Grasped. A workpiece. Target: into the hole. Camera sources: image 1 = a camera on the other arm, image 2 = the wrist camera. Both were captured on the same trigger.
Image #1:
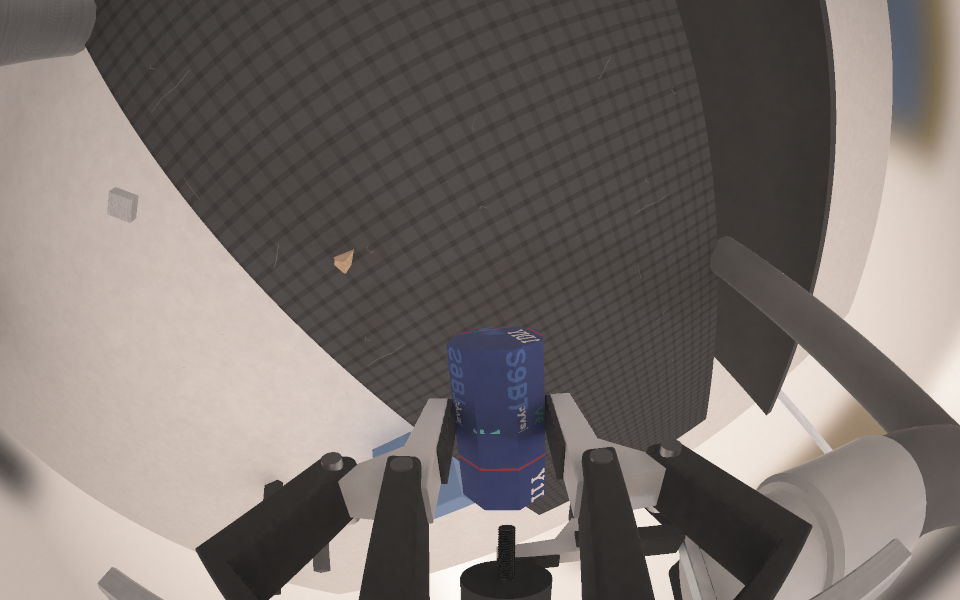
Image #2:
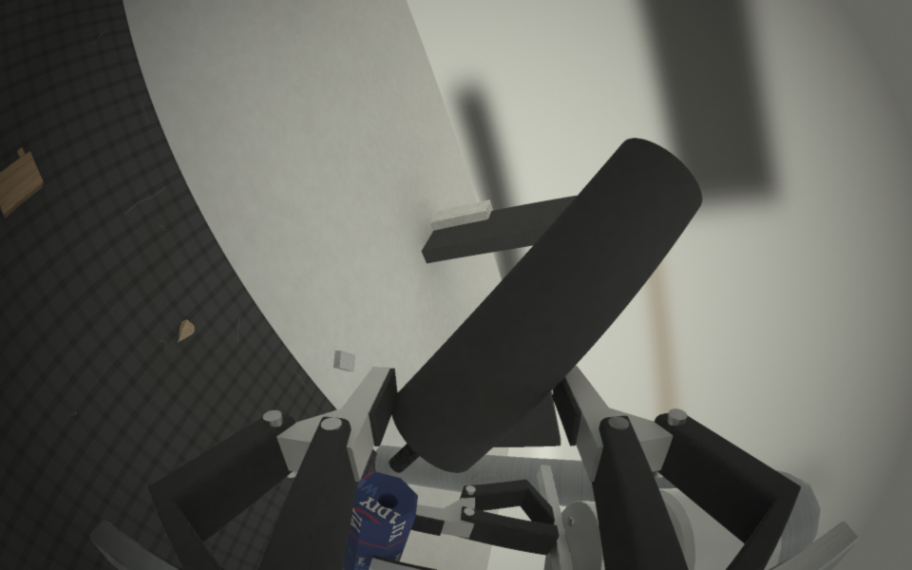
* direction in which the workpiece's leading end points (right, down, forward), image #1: [0.00, -0.96, 0.28]
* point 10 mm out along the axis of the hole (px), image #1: x=513, y=514
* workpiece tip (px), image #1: x=506, y=527

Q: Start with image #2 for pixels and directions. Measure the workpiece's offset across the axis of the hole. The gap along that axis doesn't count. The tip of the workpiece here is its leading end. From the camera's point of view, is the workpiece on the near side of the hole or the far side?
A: The far side.

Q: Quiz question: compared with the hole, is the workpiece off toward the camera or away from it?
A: Away from it
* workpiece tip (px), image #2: x=395, y=466
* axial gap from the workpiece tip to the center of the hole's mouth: 16.3 mm
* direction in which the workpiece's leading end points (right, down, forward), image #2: [-0.65, 0.75, 0.15]
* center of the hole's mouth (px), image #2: x=387, y=500

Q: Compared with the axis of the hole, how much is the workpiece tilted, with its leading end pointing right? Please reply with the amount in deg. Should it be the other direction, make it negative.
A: -25
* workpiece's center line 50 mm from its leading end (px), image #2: x=500, y=363
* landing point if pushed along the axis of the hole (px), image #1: x=505, y=491
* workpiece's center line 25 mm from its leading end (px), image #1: x=506, y=588

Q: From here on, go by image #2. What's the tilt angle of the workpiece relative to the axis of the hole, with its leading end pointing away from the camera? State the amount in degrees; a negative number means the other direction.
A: -2

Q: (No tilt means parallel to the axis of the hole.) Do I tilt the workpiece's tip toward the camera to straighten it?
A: No.
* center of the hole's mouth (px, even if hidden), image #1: x=512, y=492
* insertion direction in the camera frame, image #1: [-0.07, -0.99, -0.15]
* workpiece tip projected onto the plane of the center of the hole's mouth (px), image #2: x=388, y=496

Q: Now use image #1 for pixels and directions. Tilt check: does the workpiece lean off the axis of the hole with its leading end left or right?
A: right

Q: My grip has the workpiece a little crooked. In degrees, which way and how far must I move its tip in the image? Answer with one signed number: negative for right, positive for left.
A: 3°
